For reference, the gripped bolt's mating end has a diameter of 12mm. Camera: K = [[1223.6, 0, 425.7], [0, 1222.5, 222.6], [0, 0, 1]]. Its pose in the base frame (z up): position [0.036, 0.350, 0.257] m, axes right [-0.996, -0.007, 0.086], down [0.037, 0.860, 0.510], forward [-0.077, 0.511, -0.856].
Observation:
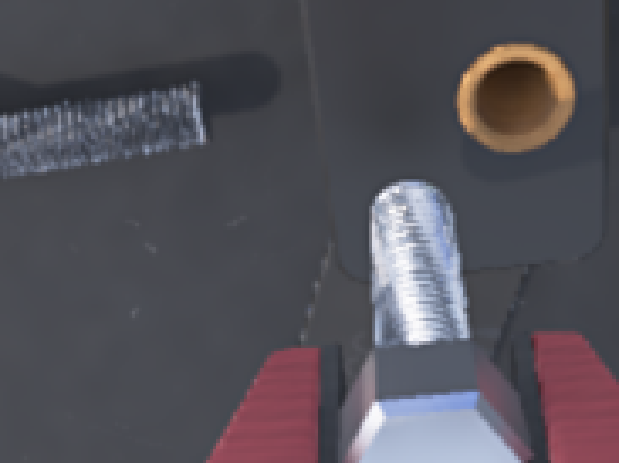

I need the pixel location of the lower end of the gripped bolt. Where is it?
(411, 215)

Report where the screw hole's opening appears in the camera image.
(517, 100)

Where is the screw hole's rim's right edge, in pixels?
(558, 90)

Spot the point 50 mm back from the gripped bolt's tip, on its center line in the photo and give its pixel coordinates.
(430, 425)

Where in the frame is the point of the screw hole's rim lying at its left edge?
(476, 111)

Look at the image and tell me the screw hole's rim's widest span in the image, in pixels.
85 px

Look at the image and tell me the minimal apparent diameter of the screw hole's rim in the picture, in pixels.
75 px

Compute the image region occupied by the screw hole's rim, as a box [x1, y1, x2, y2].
[475, 61, 559, 138]

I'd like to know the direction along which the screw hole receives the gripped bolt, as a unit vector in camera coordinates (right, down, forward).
[-0.09, -0.51, 0.86]

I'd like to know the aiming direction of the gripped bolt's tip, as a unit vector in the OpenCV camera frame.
[-0.06, -0.48, 0.87]

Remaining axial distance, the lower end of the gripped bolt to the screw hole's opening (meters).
0.0122 m

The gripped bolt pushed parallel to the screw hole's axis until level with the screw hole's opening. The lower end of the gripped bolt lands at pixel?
(405, 176)

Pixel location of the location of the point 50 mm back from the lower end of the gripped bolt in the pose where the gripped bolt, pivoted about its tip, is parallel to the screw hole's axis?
(444, 435)

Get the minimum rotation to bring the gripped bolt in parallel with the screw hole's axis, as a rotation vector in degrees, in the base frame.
[-2, -2, 0]

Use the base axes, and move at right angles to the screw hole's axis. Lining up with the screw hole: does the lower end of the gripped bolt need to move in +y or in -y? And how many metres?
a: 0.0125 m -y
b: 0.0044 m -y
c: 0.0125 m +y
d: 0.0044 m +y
a

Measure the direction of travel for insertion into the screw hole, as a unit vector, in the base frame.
[0.00, 0.00, -1.00]

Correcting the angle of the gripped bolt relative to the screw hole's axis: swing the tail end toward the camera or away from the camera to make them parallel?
away

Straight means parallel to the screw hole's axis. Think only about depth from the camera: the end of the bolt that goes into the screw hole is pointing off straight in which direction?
Away from the camera

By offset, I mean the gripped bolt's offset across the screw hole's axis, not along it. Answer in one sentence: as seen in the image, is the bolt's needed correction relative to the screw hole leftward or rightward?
Its needed correction is rightward.

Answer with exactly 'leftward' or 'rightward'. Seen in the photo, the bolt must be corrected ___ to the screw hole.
rightward

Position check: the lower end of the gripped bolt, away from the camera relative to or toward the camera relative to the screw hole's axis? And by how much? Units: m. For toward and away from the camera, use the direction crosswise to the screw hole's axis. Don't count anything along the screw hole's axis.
away, 0.0081 m

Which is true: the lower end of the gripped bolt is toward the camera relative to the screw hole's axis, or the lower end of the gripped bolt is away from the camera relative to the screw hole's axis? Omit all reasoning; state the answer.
away
